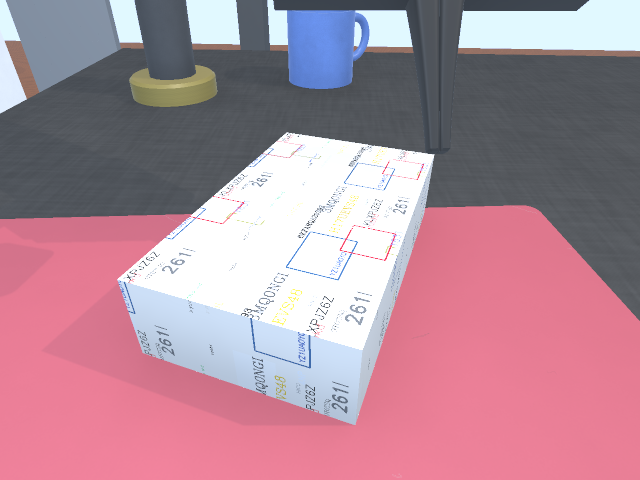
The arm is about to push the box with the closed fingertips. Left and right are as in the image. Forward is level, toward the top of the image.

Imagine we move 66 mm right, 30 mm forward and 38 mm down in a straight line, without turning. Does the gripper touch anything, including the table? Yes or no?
No
